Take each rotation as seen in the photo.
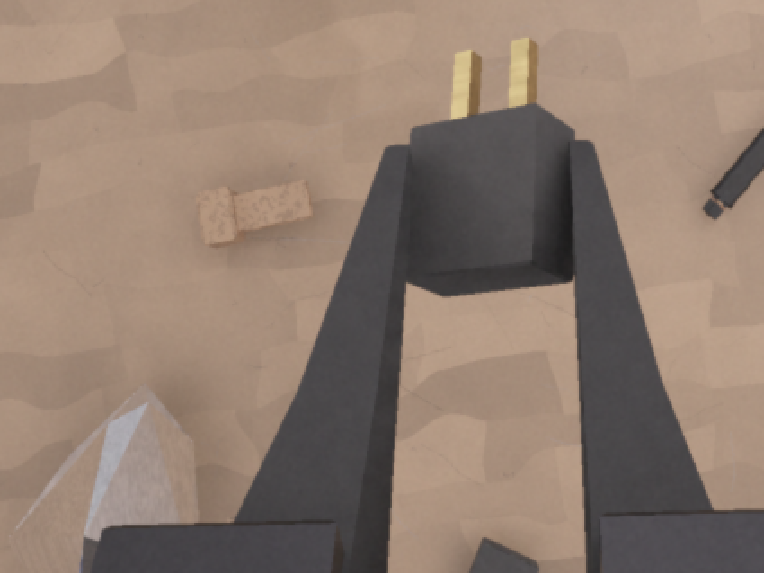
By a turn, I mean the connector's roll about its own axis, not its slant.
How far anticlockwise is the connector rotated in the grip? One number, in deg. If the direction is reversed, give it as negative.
29.1

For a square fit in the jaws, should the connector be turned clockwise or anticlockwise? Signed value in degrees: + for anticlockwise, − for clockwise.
-29.1
